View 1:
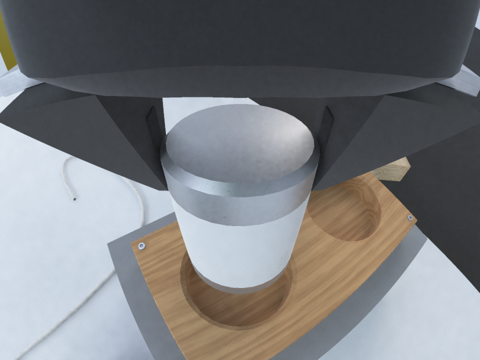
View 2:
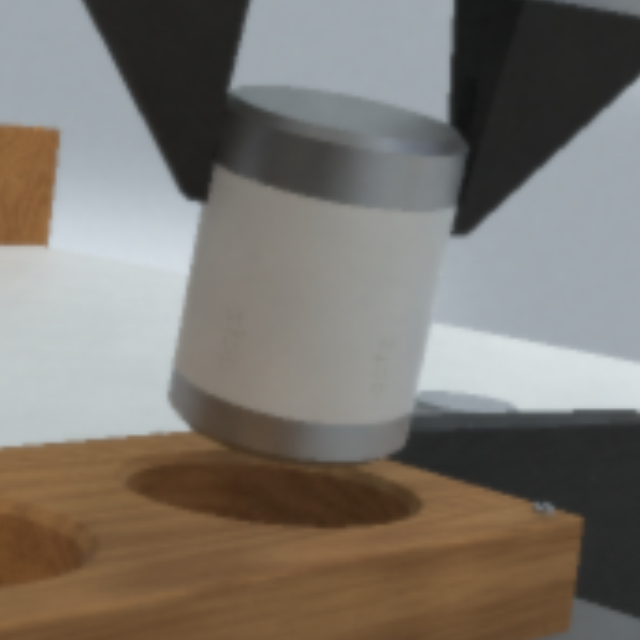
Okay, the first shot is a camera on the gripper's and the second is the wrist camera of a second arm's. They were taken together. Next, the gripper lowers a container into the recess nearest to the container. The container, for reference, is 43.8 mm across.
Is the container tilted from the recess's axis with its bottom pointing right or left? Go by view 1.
Right
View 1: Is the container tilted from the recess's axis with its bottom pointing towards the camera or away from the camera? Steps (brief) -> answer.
Bottom at (240, 249)
50 mm back along its center line: (240, 156)
If it were straight, that would be at (246, 177)
The difference has a component of 22.1 px away from the camera
At about 2.71 px/mm, that's 22.1 / 2.71 = 8.2 mm
Its top leans asin(8.2 / 50) = 9° that way, so its bottom points towards the camera
Final answer: Towards
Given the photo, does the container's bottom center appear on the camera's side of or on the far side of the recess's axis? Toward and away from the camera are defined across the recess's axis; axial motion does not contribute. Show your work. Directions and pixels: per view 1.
View 1: bottom at (240, 249), recess at (239, 271)
View 2: bottom at (285, 423), recess at (269, 485)
Let g be the gap along the axis, d the offset away from view 1's camera, and s the offset to the right in view 1
s ≈ -0.5 mm
In view 1 it looks 9.9 mm out along the axis: 0.28 g + 0.96 d + 0.01 s = 9.9
In view 2 it looks 11.4 mm out along the axis: 0.98 g - 0.22 d - 0.04 s = 11.4
Solving: g = 13.1 mm, d = 6.5 mm
Final answer: Far side
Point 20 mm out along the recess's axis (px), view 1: (240, 258)
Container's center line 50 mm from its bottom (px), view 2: (338, 155)
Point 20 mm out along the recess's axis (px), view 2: (282, 379)
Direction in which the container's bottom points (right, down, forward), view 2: [-0.19, 0.96, 0.21]
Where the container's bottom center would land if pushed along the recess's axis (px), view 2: (277, 494)
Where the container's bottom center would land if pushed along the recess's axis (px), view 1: (239, 259)
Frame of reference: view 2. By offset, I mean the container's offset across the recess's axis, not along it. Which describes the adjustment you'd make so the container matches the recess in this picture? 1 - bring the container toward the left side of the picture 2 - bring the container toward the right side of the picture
1
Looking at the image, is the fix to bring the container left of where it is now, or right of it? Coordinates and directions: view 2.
The fix is to bring it left.
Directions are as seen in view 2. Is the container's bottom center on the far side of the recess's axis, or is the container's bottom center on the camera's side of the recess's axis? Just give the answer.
Camera's side
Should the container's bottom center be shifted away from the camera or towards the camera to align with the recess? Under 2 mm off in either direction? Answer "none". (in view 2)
Away
